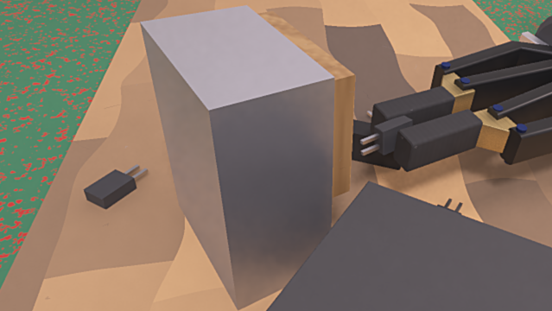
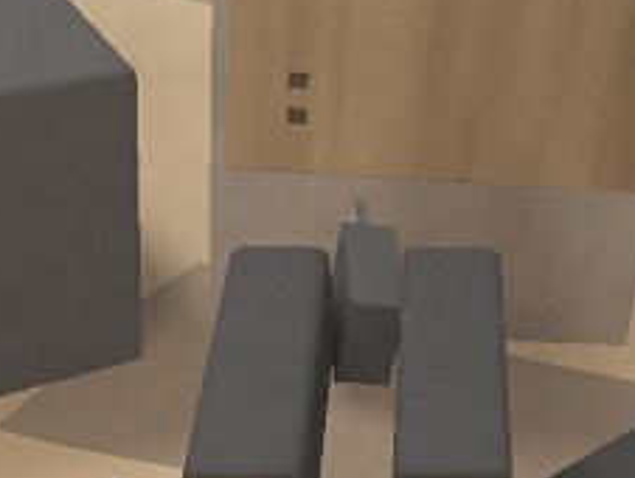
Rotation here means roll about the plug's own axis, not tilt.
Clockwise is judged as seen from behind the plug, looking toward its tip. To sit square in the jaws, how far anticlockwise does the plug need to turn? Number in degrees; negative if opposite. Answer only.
+12
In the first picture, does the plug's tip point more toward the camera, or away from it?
Toward
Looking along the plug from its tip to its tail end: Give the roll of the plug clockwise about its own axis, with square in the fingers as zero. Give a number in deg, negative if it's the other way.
-12
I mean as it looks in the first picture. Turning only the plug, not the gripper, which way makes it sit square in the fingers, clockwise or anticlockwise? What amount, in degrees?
12° clockwise
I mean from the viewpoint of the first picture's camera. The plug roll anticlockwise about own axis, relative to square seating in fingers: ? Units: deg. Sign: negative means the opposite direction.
+12
